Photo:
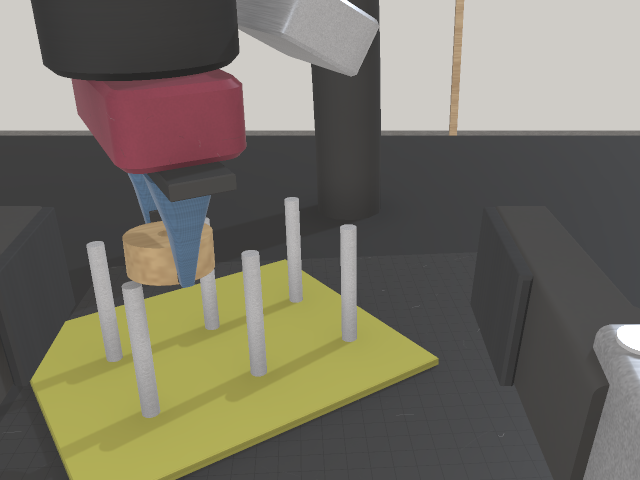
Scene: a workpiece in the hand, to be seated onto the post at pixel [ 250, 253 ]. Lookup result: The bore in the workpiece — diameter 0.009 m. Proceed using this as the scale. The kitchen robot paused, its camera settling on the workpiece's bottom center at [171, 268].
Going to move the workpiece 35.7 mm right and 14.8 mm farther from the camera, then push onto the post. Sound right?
No. Swing the workpiece's rear end 3° closer to the camera, pivoting on its bottom. Then make that move, and push it straight on.
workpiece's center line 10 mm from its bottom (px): [169, 247]
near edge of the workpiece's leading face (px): [170, 285]
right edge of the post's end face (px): [259, 252]
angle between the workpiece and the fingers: 6°
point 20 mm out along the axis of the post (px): [247, 213]
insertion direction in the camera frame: [0.03, 0.93, 0.38]
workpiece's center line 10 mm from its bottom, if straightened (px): [168, 247]
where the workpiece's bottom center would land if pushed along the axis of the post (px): [172, 274]
